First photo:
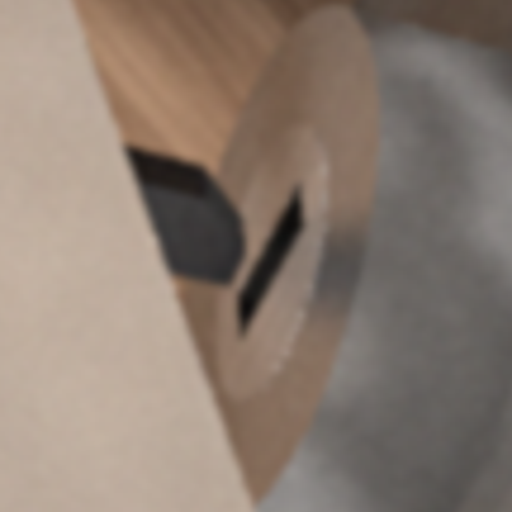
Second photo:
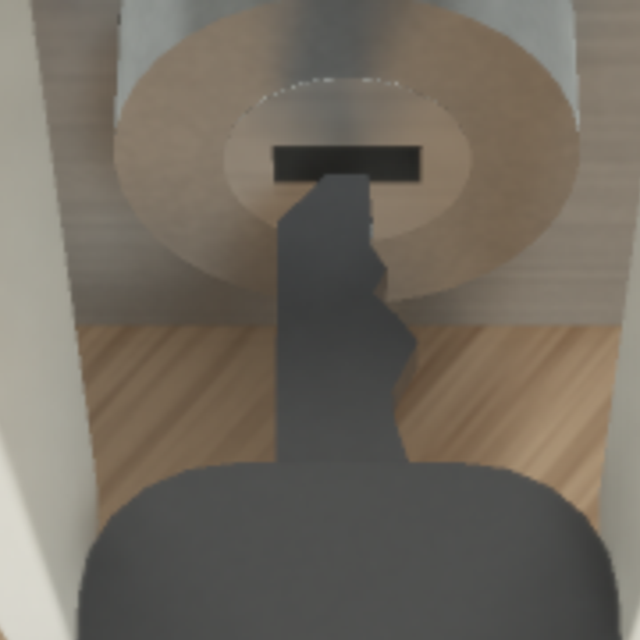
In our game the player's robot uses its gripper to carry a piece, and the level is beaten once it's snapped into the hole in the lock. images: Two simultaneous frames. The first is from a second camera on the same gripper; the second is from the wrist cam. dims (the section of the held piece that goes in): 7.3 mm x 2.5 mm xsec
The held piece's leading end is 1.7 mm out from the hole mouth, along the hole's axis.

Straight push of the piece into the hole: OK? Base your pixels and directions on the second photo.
Yes. It's lined up and straight, so push it straight in.
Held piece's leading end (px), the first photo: [236, 253]
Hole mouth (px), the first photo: [270, 261]
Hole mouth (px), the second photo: [347, 163]
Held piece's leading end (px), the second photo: [347, 189]
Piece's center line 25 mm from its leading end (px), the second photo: [348, 601]
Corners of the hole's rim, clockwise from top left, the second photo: [272, 144], [422, 144], [420, 182], [273, 182]
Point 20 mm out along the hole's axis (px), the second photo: [347, 484]
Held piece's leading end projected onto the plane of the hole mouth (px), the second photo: [347, 163]
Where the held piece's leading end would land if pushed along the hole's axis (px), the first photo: [270, 262]
